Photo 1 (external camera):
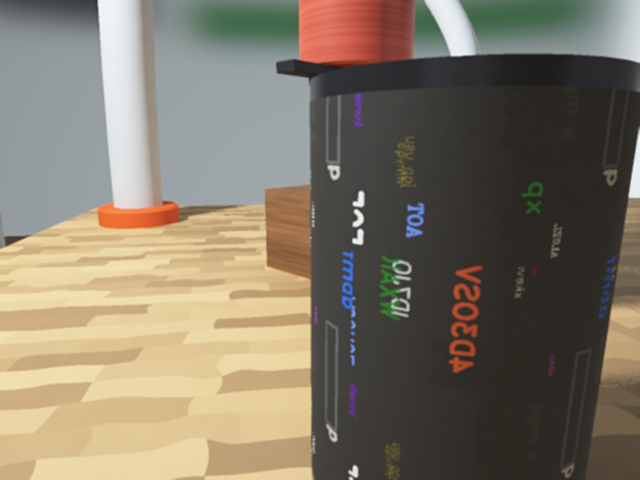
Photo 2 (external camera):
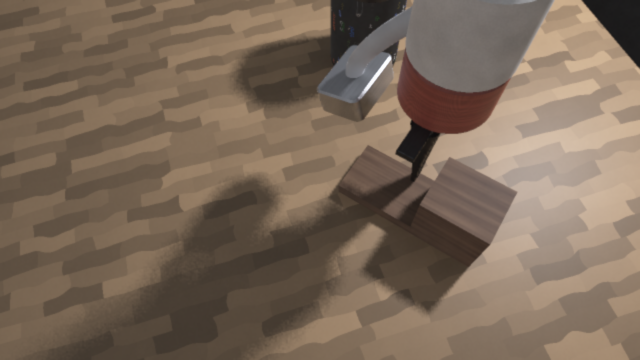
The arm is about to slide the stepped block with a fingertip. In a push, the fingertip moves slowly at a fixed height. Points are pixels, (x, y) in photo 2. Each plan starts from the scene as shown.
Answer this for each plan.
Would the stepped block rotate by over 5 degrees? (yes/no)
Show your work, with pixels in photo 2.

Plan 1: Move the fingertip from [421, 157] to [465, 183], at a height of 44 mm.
Center of mass: [442, 207]
Looking along the push, its line passes 21 mm left of the center of mass.
Pushing on the left turns it clockwise.
Answer: yes

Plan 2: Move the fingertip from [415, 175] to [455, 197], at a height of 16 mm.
Center of mass: [442, 207]
Looking along the push, its line passes 20 mm left of the center of mass.
Pushing on the left turns it clockwise.
Answer: yes

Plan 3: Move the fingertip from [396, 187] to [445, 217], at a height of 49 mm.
Center of mass: [442, 207]
Looking along the push, its line passes 19 mm right of the center of mass.
Pushing on the right turns it counterclockwise.
Answer: yes
